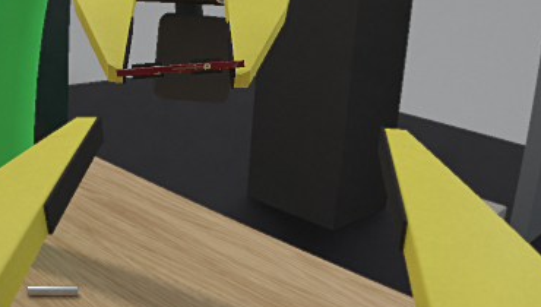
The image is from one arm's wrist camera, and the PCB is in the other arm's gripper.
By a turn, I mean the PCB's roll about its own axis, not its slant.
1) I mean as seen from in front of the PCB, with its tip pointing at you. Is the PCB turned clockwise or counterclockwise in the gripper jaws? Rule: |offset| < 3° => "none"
counterclockwise
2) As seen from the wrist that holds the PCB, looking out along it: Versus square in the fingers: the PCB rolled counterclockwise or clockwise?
clockwise
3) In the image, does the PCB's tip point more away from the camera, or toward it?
toward
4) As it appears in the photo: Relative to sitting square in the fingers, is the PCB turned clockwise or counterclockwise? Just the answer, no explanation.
counterclockwise
